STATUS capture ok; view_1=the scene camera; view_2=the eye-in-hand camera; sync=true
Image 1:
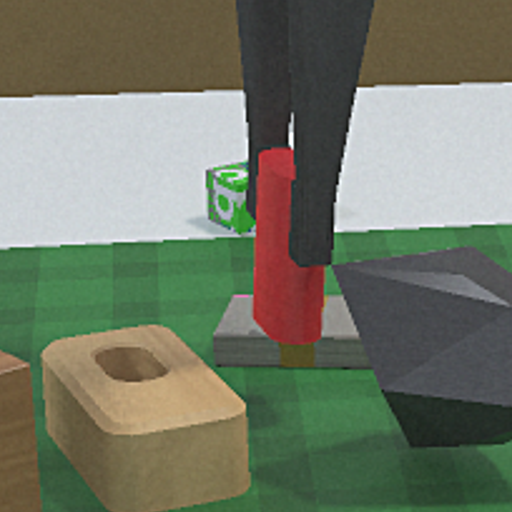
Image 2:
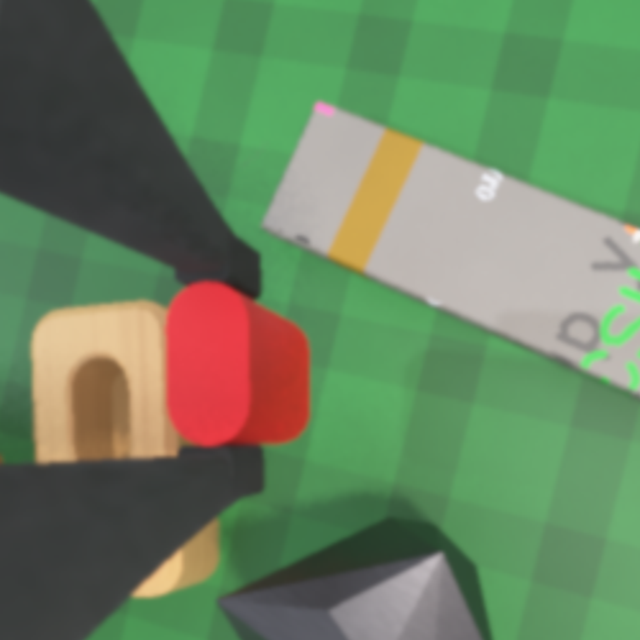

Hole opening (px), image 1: (130, 361)
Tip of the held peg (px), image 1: (286, 325)
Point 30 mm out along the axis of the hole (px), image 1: (122, 231)
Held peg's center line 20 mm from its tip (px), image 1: (290, 242)
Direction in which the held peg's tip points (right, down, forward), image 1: [-0.08, 0.93, 0.35]
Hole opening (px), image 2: (98, 415)
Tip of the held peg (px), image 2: (277, 381)
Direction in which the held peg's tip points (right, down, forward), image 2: [0.17, 0.00, 0.99]
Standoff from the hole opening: 0.8 mm
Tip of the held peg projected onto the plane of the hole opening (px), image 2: (279, 381)
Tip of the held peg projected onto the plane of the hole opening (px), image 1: (286, 329)
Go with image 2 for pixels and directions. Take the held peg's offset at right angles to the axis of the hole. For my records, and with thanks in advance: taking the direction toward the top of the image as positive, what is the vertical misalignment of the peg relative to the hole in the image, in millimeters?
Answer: +12.3 mm
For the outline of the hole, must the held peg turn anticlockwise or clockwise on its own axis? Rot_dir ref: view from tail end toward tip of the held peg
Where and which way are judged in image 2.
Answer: Anticlockwise
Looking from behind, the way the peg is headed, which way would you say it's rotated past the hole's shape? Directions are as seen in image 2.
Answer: Clockwise.
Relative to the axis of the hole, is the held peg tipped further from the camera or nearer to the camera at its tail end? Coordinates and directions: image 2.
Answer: Nearer
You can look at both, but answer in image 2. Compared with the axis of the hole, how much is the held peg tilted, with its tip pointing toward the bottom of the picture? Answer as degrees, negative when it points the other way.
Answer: -1
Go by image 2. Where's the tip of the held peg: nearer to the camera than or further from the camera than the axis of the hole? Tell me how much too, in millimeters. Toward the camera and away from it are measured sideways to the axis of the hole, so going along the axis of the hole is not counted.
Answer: 35.7 mm nearer
